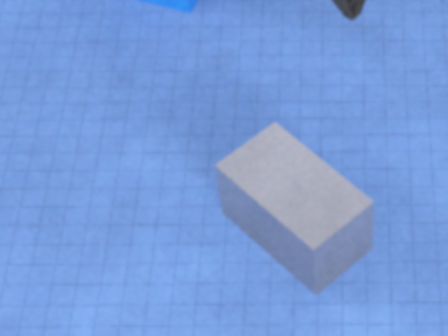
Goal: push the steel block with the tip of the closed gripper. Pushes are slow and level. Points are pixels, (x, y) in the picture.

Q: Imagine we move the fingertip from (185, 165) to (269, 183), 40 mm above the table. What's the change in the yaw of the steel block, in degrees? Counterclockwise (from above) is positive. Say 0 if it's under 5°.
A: 0
